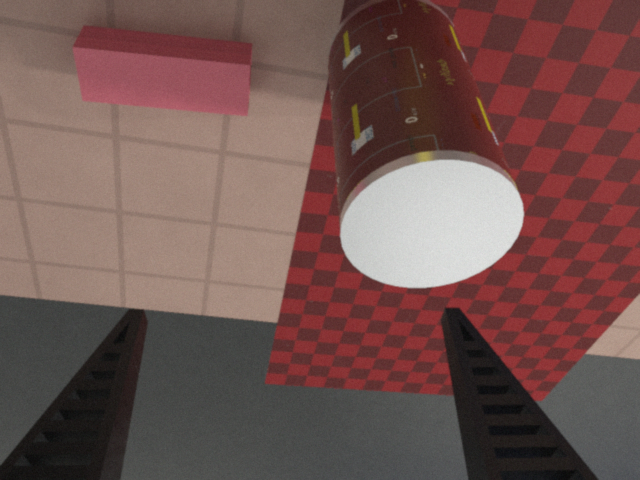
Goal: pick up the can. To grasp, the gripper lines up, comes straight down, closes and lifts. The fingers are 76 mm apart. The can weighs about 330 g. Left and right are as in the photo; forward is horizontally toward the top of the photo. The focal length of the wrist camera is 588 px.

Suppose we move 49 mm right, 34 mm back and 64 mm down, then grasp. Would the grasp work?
Yes.
